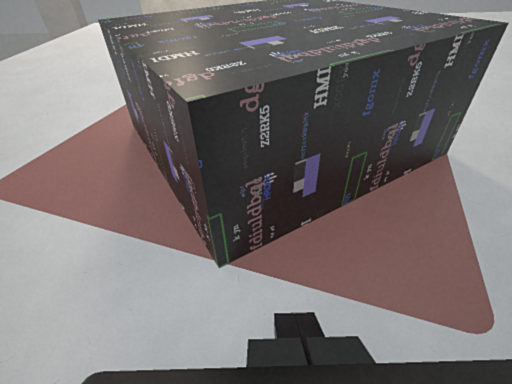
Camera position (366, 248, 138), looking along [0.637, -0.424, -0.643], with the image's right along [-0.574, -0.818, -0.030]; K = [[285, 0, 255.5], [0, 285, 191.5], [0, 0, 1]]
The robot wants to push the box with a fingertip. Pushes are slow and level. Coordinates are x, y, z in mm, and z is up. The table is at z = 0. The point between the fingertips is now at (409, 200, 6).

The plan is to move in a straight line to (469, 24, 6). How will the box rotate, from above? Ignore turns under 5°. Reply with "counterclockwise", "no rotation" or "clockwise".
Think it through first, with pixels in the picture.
The push goes from (293, 321) to (404, 147).
In the picture, it goes mostly up.
The center of mass is at (274, 87). Projected to the push's height, it's at (274, 133).
The push's line passes right of the center of mass.
Pushing up, right of the center of mass, turns it counterclockwise.
Answer: counterclockwise

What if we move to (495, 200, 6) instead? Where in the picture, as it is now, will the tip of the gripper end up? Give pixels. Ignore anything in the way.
(208, 217)

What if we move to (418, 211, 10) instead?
(265, 315)
